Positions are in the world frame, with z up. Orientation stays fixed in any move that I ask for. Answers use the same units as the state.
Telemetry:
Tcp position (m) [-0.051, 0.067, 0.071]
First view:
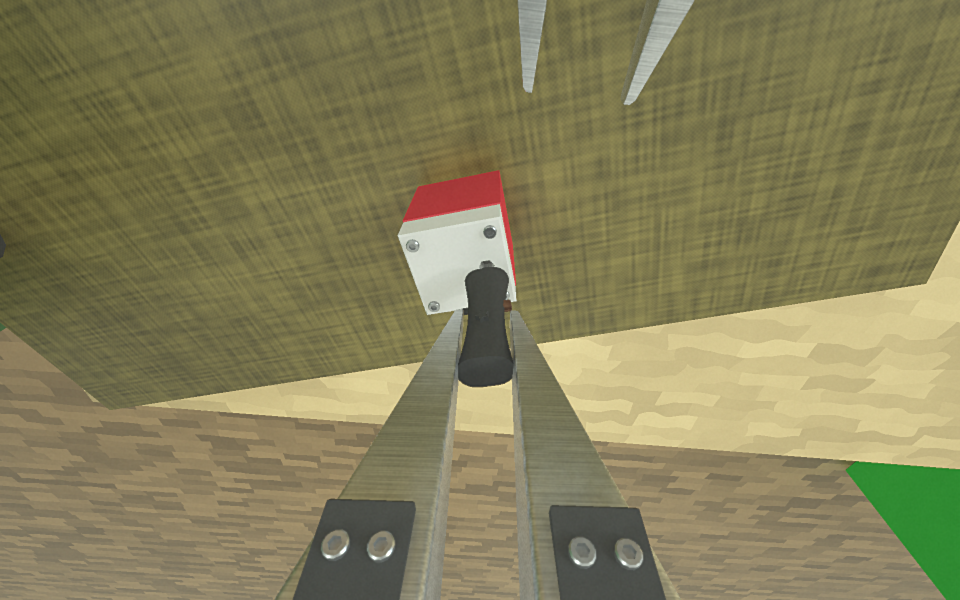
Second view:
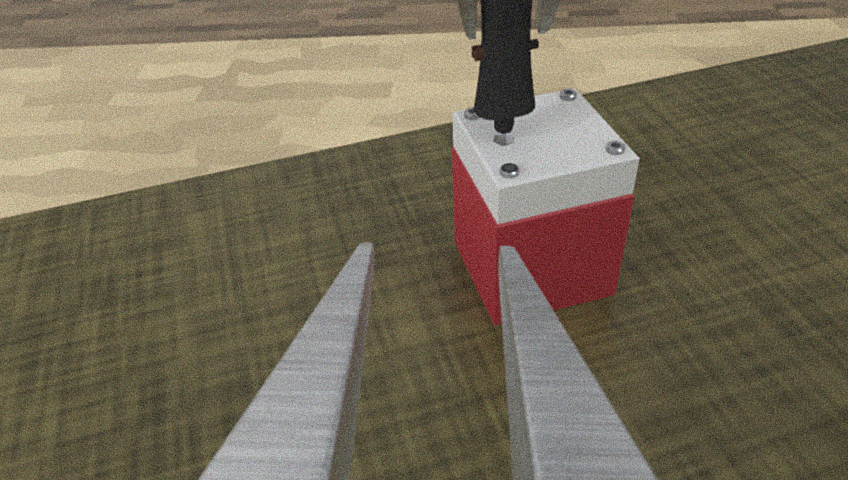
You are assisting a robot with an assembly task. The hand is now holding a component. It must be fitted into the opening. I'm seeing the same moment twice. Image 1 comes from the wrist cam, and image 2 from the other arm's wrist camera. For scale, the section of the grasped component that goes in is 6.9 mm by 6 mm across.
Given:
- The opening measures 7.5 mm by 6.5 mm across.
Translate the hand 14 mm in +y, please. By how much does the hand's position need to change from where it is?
[0.000, 0.014, 0.000]
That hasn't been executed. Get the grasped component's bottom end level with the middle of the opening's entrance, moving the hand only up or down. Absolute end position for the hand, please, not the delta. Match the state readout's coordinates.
[-0.051, 0.067, 0.067]
